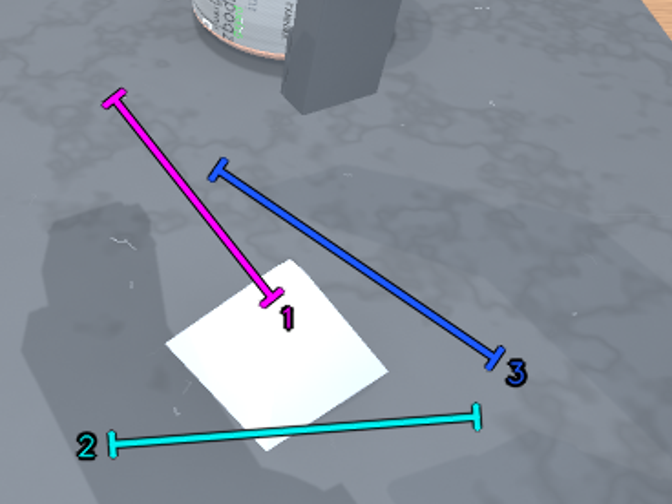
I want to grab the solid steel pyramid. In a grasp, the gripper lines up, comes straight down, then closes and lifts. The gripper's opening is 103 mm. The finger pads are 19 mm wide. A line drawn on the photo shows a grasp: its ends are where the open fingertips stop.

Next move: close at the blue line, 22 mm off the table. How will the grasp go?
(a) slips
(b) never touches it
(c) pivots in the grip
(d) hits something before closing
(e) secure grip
b
